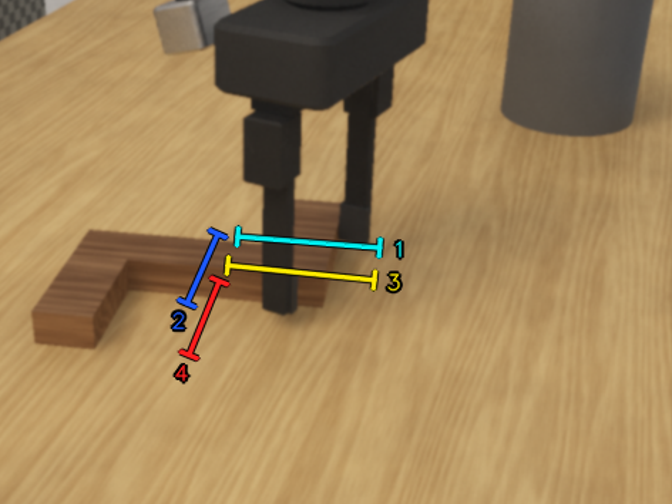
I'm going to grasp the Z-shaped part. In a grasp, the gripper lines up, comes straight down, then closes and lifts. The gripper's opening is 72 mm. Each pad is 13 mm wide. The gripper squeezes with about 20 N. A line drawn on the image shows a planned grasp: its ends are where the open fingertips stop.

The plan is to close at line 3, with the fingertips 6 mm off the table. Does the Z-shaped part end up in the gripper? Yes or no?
No
